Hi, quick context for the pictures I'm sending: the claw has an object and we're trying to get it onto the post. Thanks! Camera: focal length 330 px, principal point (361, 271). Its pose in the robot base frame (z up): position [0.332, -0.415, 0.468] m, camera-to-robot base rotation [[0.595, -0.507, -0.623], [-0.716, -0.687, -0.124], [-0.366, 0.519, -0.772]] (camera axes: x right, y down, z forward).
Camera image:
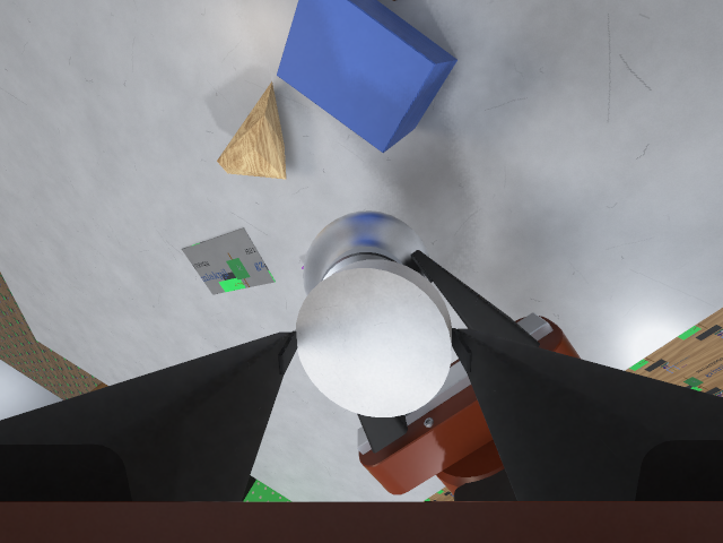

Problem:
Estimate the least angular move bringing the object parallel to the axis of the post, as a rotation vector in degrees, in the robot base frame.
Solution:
[8, 11, -4]
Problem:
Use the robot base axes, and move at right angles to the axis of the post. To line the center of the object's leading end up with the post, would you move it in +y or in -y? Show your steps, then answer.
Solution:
Move right ≈ -4.2 mm, along [0.62, -0.71, -0.35]
Move away from the camera ≈ 0.1 mm, along [-0.61, -0.71, 0.35]
y: -4.2 × -0.71 + 0.1 × -0.71 = 2.9 mm
=> +y
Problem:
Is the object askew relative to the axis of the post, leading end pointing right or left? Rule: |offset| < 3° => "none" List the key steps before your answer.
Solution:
Leading end at (378, 329)
10 mm back along its center line: (370, 342)
If it were straight, that would be at (379, 342)
The difference has a component of 8.3 px left
At about 3.44 px/mm, that's 8.3 / 3.44 = 2.4 mm
Its back end leans asin(2.4 / 10) = 14° that way, so its leading end points right
=> right
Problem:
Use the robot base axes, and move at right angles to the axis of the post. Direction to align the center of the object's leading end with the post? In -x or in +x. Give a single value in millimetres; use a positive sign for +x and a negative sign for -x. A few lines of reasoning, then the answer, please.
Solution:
Move right ≈ -4.2 mm, along [0.62, -0.71, -0.35]
Move away from the camera ≈ 0.1 mm, along [-0.61, -0.71, 0.35]
x: -4.2 × 0.62 + 0.1 × -0.61 = -2.7 mm
=> -2.7
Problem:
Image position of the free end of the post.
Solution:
(366, 302)
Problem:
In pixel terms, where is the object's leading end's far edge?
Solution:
(378, 392)
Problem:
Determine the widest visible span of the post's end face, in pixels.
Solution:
97
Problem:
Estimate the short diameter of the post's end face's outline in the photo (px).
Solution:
92
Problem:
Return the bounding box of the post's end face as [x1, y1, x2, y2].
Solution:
[318, 254, 414, 347]
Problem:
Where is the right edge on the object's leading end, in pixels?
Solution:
(451, 336)
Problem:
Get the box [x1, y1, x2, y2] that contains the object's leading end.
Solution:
[312, 259, 451, 392]
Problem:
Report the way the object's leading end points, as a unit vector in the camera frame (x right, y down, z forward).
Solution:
[0.27, -0.22, 0.94]
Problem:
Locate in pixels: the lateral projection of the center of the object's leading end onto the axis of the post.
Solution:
(365, 329)
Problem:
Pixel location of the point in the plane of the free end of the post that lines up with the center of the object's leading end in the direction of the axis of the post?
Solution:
(376, 302)
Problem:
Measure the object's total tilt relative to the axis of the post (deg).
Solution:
14
